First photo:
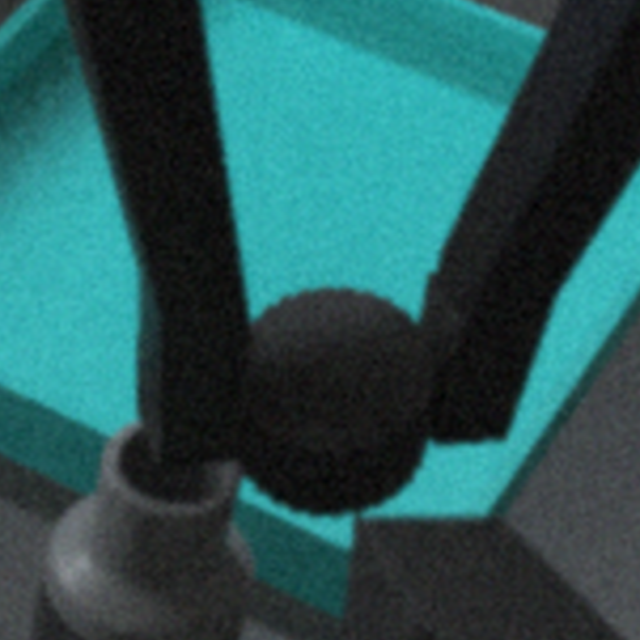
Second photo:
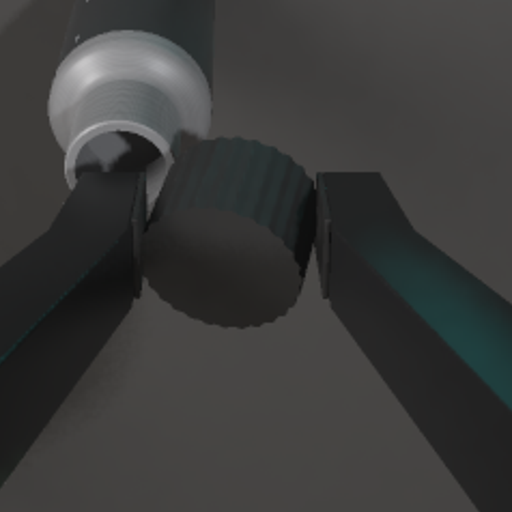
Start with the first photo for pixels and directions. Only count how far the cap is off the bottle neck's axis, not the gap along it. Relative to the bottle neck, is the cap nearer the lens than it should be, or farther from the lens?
Farther
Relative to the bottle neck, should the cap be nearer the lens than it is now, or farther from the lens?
Nearer
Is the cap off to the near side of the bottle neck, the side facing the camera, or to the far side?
far
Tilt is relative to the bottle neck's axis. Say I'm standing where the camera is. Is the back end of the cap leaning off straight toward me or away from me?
Toward
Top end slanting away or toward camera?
toward
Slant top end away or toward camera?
away
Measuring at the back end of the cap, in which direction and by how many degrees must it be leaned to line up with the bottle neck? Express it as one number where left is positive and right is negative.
-8°
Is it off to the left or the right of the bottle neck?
right
